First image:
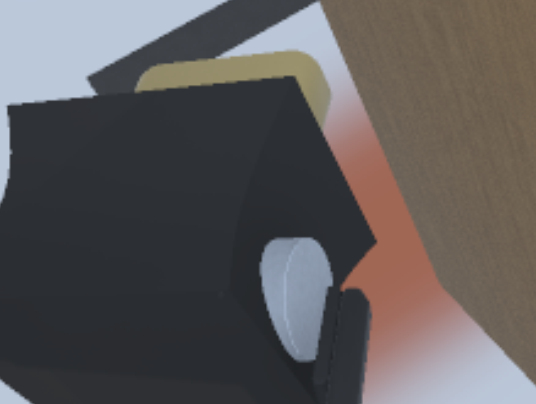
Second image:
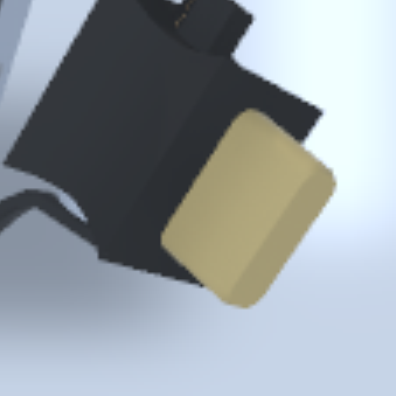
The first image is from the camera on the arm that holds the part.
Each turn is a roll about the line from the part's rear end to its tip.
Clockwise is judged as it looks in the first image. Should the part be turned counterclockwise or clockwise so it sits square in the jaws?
Clockwise
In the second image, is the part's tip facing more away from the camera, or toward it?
Toward
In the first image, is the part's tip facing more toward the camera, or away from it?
Away
